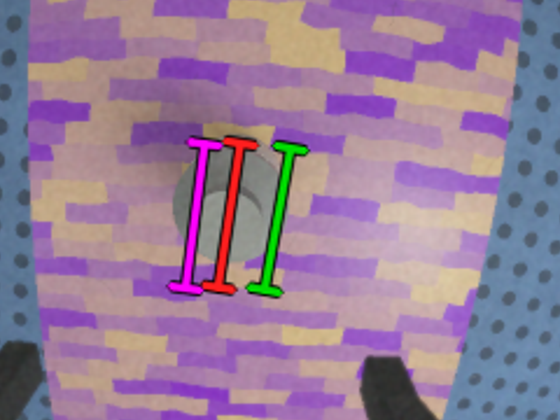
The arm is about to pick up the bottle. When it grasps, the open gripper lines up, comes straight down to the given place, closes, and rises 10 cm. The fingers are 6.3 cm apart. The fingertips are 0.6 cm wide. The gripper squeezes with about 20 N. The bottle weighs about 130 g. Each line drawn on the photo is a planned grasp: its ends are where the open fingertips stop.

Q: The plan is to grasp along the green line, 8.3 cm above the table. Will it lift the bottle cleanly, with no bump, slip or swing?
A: No
